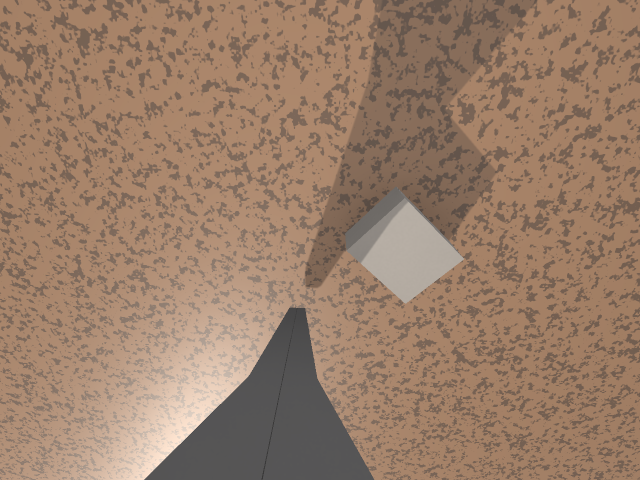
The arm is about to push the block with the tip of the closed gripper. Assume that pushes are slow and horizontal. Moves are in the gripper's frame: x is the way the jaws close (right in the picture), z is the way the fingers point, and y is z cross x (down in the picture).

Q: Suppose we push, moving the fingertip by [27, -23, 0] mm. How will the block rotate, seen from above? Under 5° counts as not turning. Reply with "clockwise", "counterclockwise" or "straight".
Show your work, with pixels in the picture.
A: The push goes from [297, 314] to [384, 256].
In the picture, it goes mostly right.
The center of mass is at [400, 245].
The push's line passes through the center of mass.
Pushing right, through the center of mass, slides it with almost no turn.
Answer: straight

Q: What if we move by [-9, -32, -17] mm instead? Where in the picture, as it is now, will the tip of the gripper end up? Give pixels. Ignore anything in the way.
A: [250, 249]

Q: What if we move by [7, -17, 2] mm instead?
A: [318, 269]

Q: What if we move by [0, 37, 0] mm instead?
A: [300, 392]
